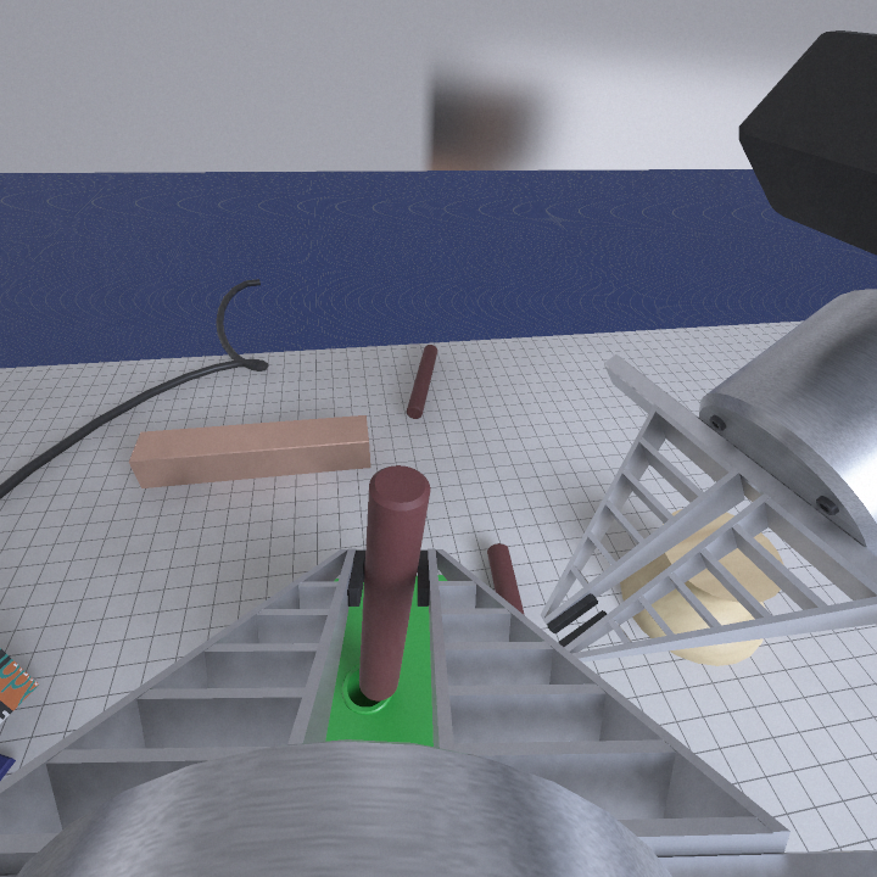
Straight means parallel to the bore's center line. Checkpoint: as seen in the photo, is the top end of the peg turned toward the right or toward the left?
right
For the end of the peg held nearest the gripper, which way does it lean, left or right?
right
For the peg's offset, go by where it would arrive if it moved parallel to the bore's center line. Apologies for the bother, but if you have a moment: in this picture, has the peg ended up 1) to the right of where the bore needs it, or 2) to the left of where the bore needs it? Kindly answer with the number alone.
1
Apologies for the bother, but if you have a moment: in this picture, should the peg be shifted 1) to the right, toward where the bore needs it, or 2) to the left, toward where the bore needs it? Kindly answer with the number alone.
2
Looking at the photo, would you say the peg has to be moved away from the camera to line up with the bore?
Yes
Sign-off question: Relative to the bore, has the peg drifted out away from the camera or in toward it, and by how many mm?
In toward the camera, 1 mm
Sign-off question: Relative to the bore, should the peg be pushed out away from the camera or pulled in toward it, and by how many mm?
Out away from the camera, 1 mm
